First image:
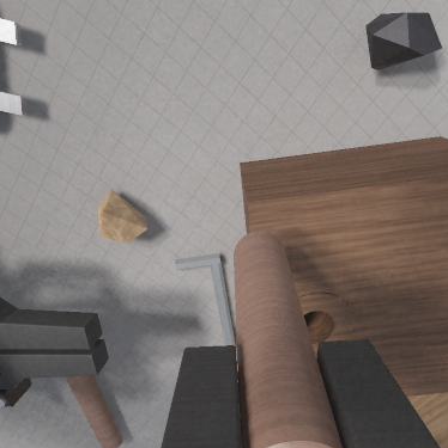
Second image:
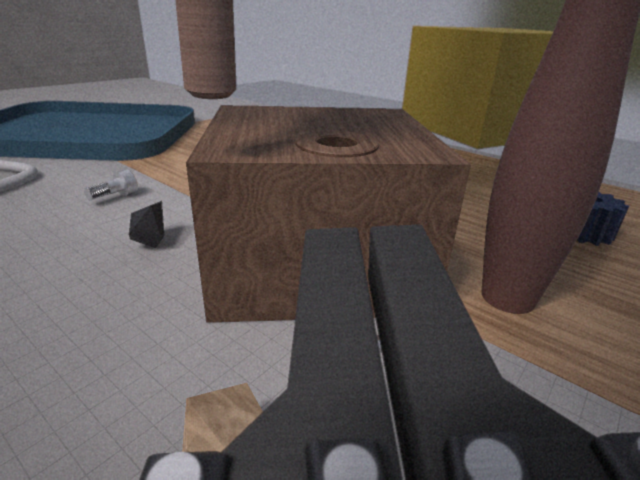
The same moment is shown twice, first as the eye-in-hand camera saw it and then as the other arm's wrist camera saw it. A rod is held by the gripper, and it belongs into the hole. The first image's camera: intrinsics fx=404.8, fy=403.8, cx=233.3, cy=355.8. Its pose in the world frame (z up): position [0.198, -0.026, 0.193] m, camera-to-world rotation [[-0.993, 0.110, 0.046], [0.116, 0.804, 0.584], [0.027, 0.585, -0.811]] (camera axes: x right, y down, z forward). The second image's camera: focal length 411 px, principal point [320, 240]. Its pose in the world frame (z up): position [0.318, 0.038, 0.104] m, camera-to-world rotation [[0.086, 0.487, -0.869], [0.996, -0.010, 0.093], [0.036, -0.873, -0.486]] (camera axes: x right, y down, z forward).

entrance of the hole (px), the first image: [315, 328]
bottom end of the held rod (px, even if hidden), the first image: [258, 253]
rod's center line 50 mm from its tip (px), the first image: [275, 360]
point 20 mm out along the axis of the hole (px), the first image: [326, 360]
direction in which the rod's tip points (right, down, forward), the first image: [-0.02, -0.60, 0.80]
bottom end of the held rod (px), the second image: [211, 95]
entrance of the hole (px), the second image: [337, 140]
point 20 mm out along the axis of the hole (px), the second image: [340, 81]
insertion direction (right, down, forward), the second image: [-0.04, 0.87, 0.49]
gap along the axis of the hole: 18.0 mm
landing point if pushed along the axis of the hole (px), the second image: [216, 157]
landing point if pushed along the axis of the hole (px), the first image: [254, 232]

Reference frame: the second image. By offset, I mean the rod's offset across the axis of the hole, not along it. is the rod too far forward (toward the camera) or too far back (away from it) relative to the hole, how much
too far forward, 19.7 mm

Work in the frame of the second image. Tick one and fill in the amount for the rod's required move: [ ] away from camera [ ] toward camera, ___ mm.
Away from camera, 19.7 mm

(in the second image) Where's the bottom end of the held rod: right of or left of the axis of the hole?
left

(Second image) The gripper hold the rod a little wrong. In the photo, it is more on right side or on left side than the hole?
Left side

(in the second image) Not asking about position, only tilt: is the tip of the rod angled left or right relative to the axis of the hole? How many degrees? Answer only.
left, 1.3°

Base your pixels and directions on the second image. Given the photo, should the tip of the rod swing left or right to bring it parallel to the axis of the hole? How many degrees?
right, 1.3°

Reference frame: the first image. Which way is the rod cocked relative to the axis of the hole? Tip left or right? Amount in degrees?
right, 1.1°

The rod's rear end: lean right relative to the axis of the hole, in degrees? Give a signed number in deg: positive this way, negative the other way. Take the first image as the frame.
-1.1
